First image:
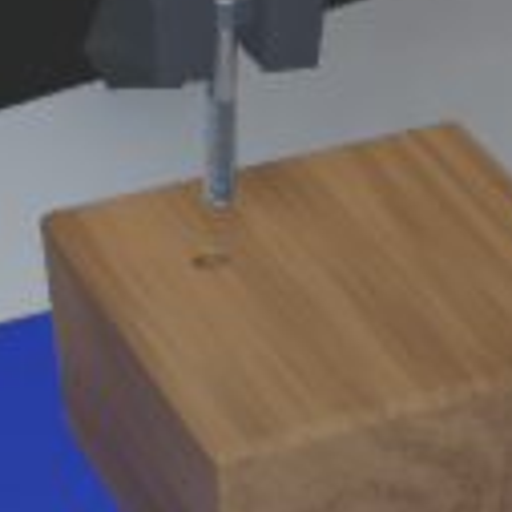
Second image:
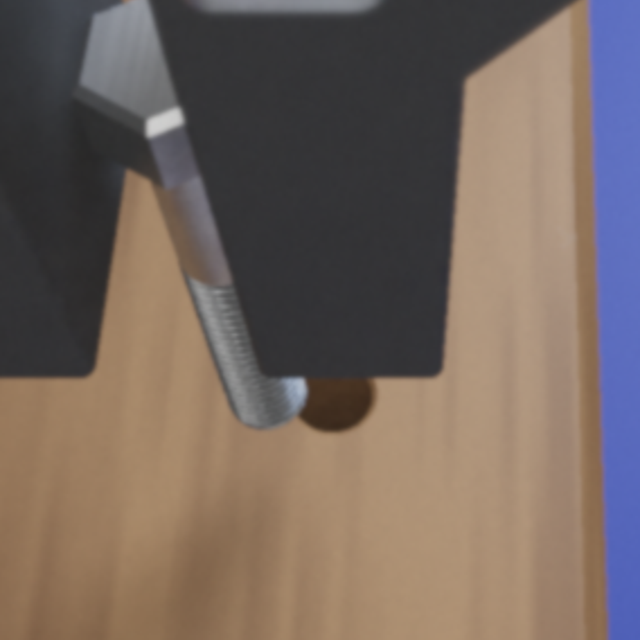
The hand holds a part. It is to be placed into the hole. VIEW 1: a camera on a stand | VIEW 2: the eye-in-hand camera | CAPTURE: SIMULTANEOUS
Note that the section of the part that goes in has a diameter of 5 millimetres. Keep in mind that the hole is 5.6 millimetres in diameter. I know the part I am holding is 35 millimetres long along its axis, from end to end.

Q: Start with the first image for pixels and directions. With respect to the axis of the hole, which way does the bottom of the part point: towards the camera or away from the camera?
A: Towards

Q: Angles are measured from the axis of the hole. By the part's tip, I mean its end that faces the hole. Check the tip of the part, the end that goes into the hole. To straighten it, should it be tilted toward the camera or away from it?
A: Away from it

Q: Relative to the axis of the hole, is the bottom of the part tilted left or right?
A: Left

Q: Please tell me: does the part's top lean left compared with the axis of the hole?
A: No

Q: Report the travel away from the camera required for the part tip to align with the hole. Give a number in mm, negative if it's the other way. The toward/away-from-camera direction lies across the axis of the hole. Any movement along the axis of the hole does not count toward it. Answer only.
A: -5

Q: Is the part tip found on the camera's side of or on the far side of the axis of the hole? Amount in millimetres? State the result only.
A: 5 mm to the far side

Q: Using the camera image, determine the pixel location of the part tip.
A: (219, 197)

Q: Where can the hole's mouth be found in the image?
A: (211, 259)

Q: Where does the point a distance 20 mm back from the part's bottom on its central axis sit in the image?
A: (220, 81)

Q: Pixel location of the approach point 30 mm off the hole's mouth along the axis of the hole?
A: (196, 90)

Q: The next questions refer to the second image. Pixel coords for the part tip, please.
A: (267, 397)

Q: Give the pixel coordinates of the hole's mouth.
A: (332, 394)

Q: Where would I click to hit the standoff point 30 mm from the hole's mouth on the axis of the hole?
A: (323, 141)

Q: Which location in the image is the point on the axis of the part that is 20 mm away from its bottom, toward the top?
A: (215, 229)

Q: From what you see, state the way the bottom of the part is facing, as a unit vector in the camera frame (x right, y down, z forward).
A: [0.00, 0.52, 0.85]

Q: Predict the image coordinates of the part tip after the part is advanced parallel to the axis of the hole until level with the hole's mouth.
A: (273, 452)

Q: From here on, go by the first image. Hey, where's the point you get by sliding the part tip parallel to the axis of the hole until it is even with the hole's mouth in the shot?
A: (222, 241)

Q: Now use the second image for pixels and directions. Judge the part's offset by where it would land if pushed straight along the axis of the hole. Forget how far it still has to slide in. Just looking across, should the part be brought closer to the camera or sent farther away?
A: farther away

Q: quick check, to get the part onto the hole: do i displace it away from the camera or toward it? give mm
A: away from the camera, 4 mm

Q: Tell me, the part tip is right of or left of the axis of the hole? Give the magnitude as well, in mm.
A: 4 mm left

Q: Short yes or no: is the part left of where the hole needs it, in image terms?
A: Yes
